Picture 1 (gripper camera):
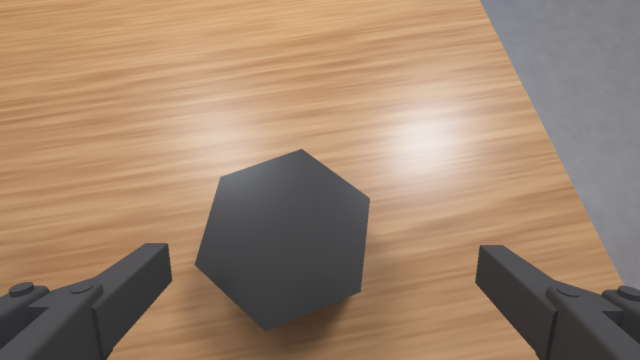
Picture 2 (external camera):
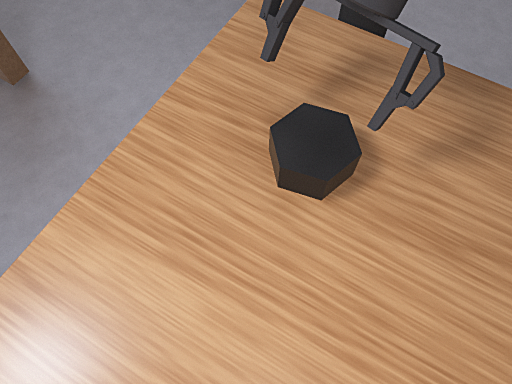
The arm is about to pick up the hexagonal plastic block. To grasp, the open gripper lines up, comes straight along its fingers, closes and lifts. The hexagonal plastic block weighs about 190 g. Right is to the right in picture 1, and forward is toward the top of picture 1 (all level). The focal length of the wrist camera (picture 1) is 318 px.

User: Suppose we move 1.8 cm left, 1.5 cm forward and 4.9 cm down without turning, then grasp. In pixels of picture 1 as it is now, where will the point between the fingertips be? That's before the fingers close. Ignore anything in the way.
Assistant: (288, 245)

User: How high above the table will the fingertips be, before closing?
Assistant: 2.6 cm

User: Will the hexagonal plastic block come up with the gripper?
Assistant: Yes.

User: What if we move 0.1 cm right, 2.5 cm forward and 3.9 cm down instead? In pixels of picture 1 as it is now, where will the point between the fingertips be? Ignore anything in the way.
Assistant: (324, 221)

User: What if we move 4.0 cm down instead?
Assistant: (322, 274)

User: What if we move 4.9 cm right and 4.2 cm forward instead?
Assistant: (444, 157)

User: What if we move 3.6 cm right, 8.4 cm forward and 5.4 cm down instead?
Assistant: (381, 133)

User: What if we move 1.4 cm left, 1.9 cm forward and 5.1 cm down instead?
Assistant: (295, 238)

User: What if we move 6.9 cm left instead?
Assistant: (128, 263)
